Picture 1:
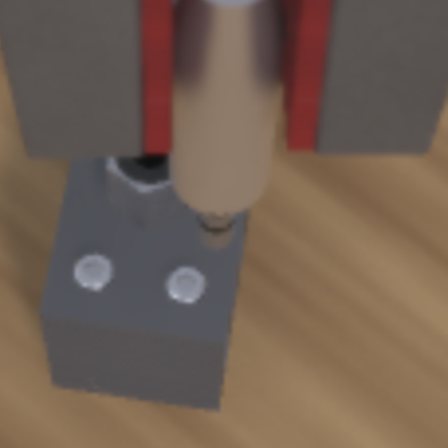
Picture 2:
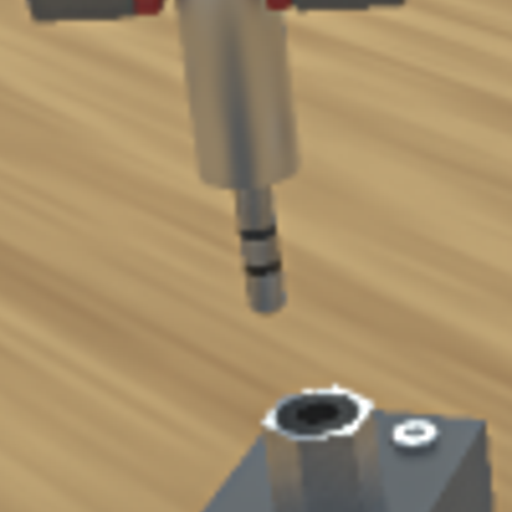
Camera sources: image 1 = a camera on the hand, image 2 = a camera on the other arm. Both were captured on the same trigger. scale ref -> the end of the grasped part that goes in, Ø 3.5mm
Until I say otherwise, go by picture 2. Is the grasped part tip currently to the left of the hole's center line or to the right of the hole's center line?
Left

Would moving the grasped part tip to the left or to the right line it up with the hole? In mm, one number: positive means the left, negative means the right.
-3.2

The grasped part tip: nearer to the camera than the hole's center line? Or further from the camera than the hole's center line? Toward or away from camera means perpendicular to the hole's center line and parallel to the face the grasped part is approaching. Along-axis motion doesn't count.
Further

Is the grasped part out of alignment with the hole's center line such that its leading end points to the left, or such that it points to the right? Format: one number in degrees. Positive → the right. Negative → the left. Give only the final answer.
0.0

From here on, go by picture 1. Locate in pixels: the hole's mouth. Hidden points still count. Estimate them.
(150,152)

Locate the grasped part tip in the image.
(215,235)

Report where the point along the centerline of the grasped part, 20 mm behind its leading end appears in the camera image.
(221,139)

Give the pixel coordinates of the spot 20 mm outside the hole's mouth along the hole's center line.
(148,52)

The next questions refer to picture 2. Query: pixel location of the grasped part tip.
(268,308)

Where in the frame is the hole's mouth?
(317,413)

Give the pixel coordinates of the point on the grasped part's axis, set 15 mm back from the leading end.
(248,158)

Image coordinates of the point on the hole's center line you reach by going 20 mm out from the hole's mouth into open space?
(292,205)

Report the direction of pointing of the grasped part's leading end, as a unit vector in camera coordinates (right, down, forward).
[0.12, 0.90, 0.41]

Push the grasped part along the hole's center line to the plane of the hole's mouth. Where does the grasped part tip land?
(273,350)

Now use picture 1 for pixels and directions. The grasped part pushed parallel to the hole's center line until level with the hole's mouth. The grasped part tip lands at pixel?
(214,253)
